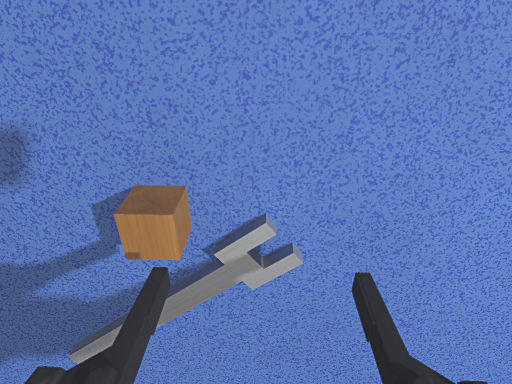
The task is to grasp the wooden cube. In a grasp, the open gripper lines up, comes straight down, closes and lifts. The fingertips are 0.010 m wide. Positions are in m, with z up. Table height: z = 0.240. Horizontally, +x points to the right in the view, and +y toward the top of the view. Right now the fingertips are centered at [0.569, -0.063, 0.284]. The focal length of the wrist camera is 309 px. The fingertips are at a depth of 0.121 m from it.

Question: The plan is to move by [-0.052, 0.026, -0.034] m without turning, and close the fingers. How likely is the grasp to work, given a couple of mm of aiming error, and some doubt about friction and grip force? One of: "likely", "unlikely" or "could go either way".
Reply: unlikely

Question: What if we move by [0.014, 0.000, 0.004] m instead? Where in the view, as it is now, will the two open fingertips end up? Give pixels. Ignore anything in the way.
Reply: [202, 285] and [393, 291]

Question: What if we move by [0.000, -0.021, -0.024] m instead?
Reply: [188, 271] and [334, 275]

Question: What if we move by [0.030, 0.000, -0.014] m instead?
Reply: [247, 254] and [416, 259]

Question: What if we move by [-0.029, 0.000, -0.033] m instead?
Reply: [129, 224] and [276, 228]

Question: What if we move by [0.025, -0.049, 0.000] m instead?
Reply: [236, 352] and [390, 357]
